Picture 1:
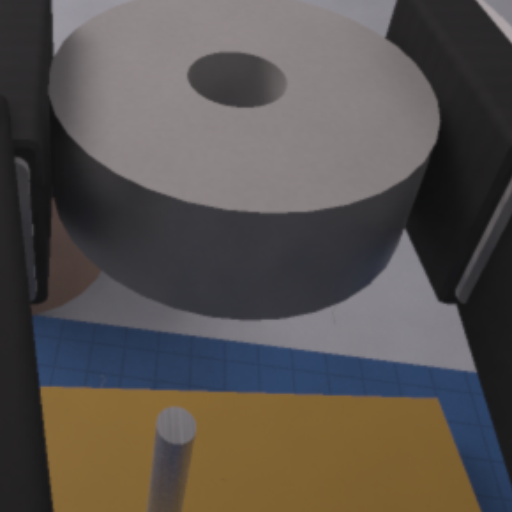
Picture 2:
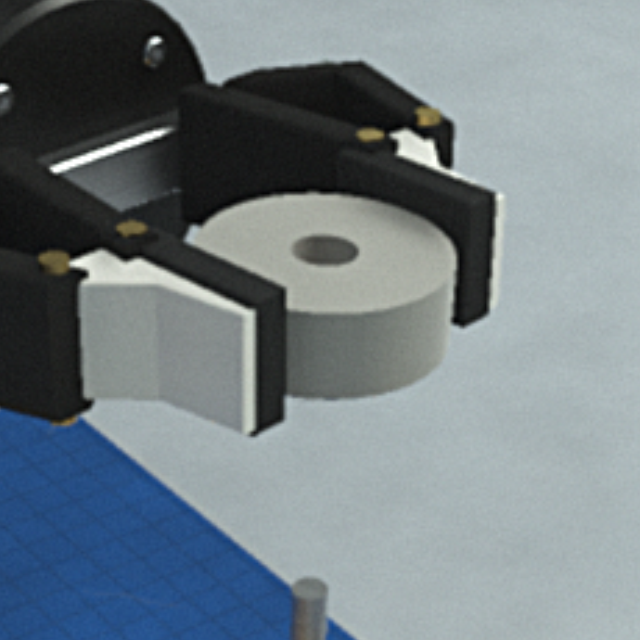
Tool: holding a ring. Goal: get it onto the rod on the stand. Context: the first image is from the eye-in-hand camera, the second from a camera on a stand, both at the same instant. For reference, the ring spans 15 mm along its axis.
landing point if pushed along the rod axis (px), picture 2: (310, 596)
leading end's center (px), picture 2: (320, 334)
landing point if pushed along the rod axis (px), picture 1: (185, 415)
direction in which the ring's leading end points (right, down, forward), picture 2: [-0.07, 0.87, 0.50]
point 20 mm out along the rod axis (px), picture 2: (313, 493)
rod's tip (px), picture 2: (309, 588)
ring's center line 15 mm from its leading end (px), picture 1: (236, 80)
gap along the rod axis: 52.6 mm
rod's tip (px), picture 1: (176, 425)
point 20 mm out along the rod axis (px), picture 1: (186, 352)
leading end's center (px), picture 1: (221, 181)
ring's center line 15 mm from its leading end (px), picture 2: (325, 251)

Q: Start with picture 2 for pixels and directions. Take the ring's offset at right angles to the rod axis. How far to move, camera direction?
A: 2.4 mm away from the camera.
